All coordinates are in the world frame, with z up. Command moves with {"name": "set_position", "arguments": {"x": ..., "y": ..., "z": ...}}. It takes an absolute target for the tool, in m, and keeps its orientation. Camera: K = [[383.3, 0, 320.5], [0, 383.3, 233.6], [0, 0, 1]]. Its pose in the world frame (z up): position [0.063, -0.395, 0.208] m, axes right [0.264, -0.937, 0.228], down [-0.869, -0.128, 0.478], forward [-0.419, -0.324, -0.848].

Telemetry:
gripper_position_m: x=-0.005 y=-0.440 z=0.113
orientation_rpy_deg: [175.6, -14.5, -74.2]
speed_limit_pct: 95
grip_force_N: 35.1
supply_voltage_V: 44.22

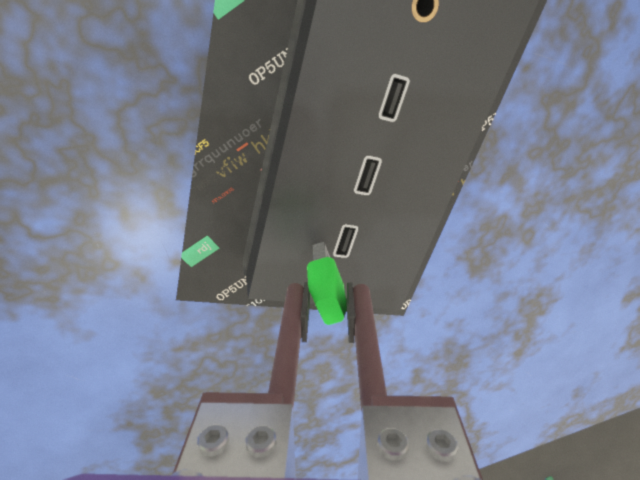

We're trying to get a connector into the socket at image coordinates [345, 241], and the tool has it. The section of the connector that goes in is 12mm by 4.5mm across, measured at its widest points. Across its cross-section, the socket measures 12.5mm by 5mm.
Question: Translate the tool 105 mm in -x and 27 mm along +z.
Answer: {"name": "set_position", "arguments": {"x": -0.110, "y": -0.440, "z": 0.140}}

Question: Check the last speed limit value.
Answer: 95%

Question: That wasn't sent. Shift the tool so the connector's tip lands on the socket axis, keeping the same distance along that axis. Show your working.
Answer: Now at x=-0.005 y=-0.440 z=0.113
Move by x=0.004 y=-0.010 z=0.000
x: -0.005 + 0.004 = -0.001
y: -0.440 - 0.010 = -0.450
z: 0.113 + 0.000 = 0.113
Answer: {"name": "set_position", "arguments": {"x": -0.001, "y": -0.450, "z": 0.113}}
